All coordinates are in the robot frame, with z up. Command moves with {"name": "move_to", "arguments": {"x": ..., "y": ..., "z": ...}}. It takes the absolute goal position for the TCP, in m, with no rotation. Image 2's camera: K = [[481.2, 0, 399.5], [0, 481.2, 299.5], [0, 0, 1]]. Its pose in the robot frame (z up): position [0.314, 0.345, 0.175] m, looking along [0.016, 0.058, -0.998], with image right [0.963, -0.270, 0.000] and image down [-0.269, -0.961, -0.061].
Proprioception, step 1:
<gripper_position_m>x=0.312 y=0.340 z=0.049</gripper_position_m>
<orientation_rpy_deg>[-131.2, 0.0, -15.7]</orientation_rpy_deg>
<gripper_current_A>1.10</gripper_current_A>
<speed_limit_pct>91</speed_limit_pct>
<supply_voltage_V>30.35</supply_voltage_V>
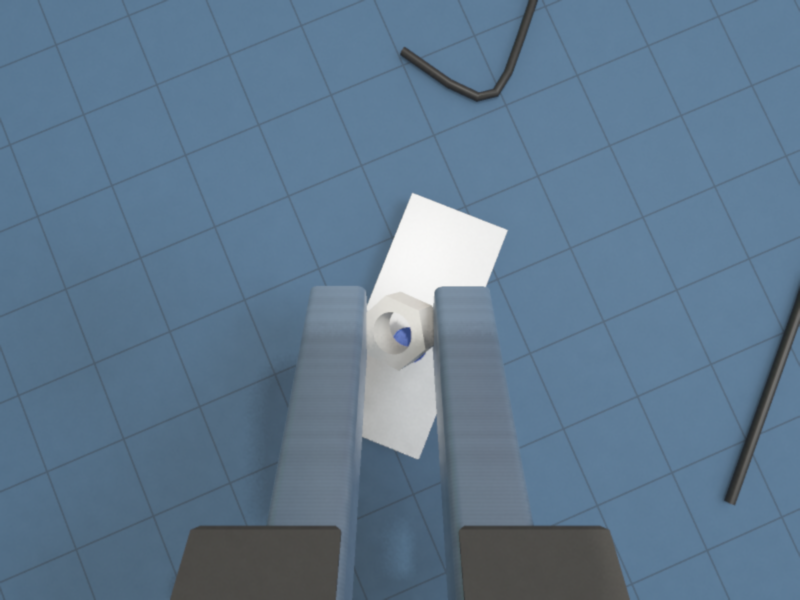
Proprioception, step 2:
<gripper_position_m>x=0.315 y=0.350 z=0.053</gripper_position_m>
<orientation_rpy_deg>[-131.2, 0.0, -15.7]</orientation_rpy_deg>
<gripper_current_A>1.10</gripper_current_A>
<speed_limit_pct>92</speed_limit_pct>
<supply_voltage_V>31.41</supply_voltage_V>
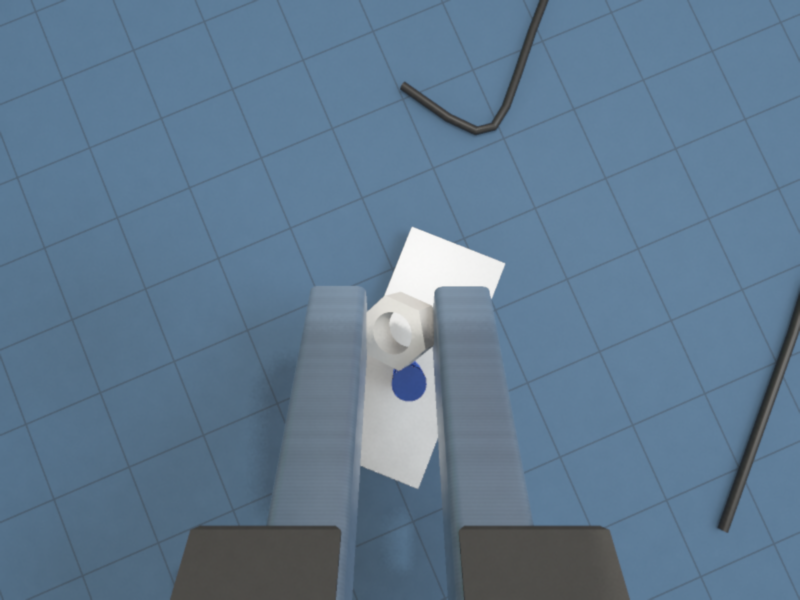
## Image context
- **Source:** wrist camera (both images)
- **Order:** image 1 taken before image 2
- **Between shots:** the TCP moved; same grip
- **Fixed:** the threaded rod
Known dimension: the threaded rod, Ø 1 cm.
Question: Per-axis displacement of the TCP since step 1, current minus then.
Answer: x=0.003 y=0.010 z=0.004
